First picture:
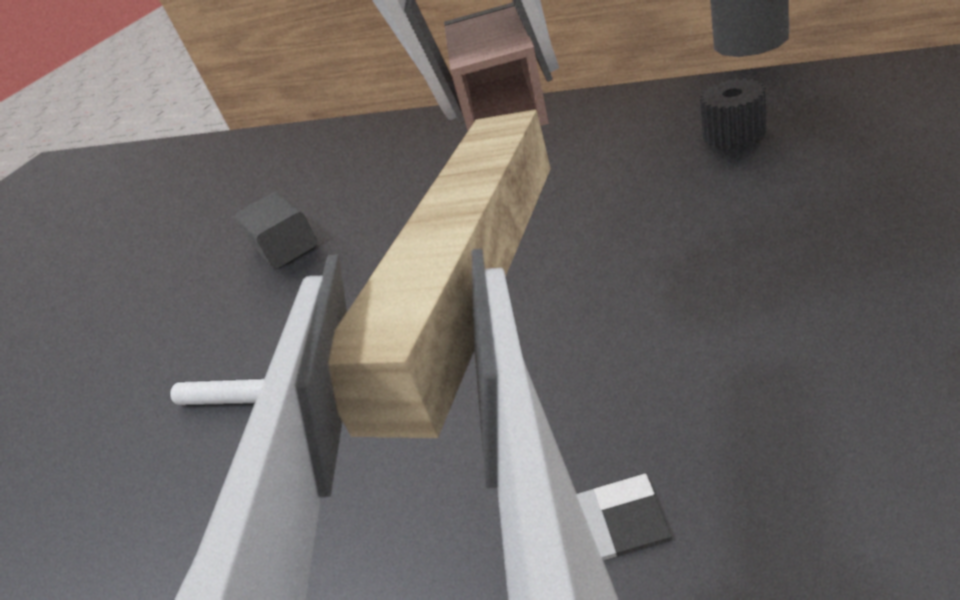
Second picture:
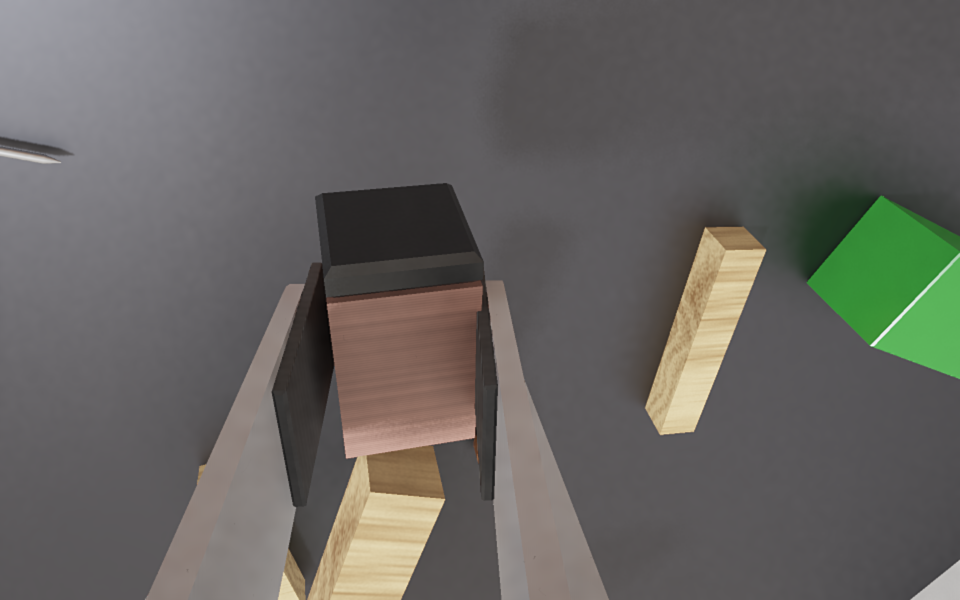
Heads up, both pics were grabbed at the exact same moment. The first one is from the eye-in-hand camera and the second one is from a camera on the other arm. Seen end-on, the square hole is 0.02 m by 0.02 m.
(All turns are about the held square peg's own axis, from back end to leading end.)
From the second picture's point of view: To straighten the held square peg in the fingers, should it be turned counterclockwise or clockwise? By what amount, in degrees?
counterclockwise, 16 deg
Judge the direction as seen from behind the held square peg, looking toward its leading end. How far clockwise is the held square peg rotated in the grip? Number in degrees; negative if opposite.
-16
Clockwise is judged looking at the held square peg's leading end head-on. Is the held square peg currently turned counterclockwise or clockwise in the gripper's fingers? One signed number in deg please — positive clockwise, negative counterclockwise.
16
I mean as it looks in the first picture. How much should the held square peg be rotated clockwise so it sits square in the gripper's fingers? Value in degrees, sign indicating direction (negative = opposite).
16
